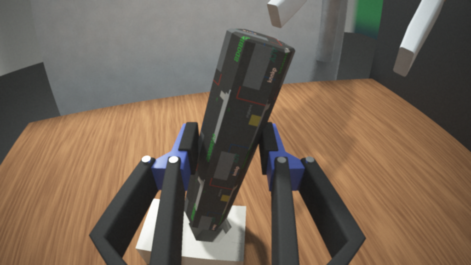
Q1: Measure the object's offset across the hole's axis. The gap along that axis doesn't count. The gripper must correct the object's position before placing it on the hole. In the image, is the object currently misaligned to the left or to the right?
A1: To the left
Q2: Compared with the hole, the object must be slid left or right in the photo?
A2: Right
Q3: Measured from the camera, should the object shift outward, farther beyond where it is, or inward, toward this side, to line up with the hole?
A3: Inward
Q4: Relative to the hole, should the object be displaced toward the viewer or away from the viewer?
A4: Toward the viewer
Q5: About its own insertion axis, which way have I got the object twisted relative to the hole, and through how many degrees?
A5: Counterclockwise, through 4 degrees.
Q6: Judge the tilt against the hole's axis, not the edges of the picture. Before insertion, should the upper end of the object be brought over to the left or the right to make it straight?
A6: left
